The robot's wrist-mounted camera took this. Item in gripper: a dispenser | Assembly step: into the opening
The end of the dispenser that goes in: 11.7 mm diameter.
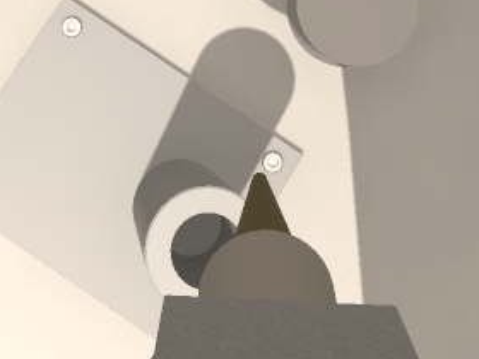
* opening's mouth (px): [207, 251]
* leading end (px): [259, 179]
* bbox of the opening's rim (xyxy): [170, 212, 244, 290]
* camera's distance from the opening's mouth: 26.4 cm
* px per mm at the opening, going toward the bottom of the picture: 5.9
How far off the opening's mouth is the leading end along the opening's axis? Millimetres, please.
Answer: Unclear from nearly end-on: probably 23 to 51 mm. A look from the side would help.
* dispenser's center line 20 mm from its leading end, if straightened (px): [274, 189]
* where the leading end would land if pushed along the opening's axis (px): [241, 168]
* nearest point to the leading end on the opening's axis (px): [222, 273]
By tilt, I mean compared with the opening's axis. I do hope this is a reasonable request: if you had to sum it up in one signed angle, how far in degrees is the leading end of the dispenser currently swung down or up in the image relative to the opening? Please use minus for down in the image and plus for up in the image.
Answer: +12°
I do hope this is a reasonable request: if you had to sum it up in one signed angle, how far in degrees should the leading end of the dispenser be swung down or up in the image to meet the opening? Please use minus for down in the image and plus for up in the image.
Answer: -12°
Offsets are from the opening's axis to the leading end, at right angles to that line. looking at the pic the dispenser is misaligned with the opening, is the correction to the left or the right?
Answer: to the left
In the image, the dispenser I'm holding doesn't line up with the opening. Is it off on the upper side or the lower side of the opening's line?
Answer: upper
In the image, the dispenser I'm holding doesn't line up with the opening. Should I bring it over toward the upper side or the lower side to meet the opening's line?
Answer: lower
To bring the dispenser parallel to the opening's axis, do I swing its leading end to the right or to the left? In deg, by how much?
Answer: left, 5 deg
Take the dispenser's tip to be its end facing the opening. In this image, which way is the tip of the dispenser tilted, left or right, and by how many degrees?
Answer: Right, 5 degrees
